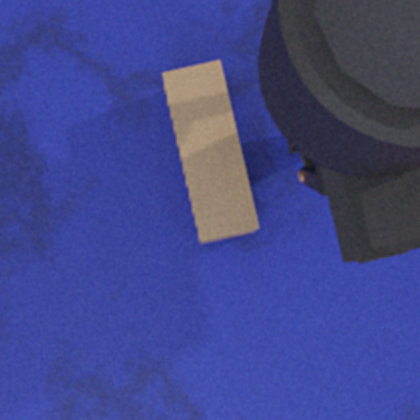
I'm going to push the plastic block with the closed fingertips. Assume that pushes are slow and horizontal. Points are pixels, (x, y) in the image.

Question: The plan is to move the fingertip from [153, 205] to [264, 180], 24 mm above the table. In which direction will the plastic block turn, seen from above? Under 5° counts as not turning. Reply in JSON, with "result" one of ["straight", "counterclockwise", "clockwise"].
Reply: {"result": "counterclockwise"}
